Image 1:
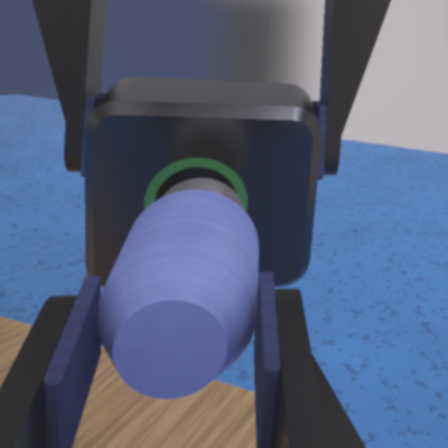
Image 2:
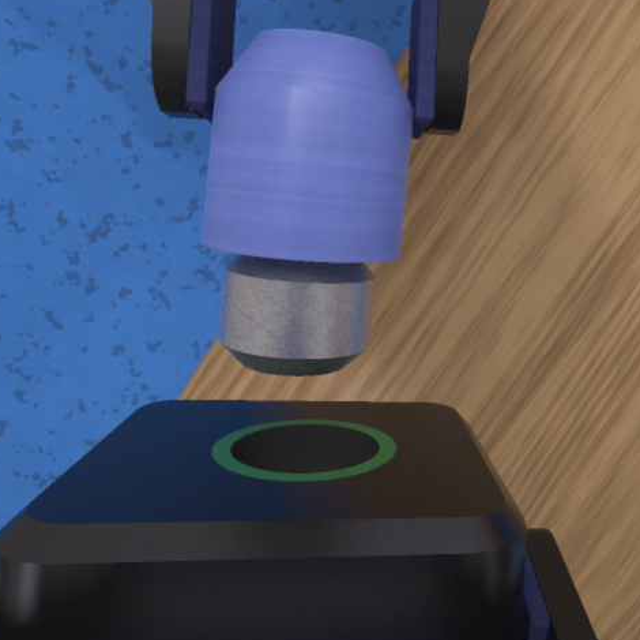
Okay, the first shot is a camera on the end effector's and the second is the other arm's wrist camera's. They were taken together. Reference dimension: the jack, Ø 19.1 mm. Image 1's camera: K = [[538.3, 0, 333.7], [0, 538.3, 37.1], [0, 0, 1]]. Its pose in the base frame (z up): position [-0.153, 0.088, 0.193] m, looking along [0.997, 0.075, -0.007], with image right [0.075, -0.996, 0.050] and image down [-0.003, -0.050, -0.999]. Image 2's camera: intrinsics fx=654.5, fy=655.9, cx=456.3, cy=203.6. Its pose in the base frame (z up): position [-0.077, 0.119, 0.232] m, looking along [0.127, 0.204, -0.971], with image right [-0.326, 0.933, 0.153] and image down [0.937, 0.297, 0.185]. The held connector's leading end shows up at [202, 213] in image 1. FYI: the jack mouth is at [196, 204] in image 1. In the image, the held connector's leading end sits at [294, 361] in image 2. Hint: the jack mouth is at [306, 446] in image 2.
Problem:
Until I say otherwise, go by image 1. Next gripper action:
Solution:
Swing the held connector's rear end 2° right and 3° away from the camera, pivoting on its tip. Shift the held connector 1 mm left and 5 mm away from the camera. Then slide it straight in.
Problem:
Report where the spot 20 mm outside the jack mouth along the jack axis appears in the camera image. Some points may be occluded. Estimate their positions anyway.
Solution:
[187, 257]
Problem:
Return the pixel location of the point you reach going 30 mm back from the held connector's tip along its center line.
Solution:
[180, 306]
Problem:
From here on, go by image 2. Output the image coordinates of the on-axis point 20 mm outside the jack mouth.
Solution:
[316, 293]
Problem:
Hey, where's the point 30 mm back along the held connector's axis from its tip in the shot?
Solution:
[316, 120]
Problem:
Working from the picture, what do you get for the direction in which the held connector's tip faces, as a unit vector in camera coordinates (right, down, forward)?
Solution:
[-0.10, 1.00, 0.02]
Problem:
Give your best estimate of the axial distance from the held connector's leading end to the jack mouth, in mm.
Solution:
12 mm
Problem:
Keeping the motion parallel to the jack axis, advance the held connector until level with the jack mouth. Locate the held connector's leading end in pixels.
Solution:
[287, 459]
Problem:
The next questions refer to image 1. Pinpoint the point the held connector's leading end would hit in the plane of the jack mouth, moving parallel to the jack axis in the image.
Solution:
[206, 185]
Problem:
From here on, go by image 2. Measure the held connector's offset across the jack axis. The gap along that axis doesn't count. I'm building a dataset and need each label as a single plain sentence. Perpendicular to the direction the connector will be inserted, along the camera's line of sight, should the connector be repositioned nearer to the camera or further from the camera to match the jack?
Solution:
It should be repositioned further from the camera.
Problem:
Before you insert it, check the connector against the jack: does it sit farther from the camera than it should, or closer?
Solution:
Closer
